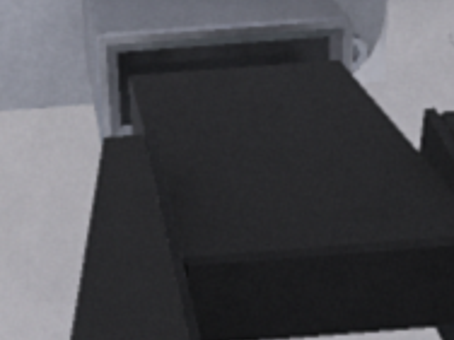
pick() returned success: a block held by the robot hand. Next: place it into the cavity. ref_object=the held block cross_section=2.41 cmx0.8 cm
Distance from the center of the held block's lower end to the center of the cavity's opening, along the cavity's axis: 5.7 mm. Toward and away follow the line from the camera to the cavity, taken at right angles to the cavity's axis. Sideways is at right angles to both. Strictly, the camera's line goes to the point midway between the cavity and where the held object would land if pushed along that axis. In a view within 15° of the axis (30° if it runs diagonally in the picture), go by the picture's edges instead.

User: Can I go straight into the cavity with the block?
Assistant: Yes. It's lined up and straight, so push it straight in.
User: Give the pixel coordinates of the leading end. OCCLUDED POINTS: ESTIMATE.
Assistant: (234, 100)
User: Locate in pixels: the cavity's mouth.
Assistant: (225, 85)
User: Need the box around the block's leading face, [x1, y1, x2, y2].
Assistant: [133, 63, 334, 135]
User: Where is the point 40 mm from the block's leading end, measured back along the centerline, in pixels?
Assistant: (308, 242)
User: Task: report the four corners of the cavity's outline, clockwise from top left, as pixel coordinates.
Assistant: (117, 55), (332, 39), (330, 114), (121, 129)
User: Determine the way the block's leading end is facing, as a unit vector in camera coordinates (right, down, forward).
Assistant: [-0.06, -0.41, 0.91]
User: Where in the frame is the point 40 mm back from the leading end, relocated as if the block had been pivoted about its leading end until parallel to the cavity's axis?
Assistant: (309, 246)
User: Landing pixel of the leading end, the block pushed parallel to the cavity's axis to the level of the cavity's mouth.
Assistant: (226, 85)
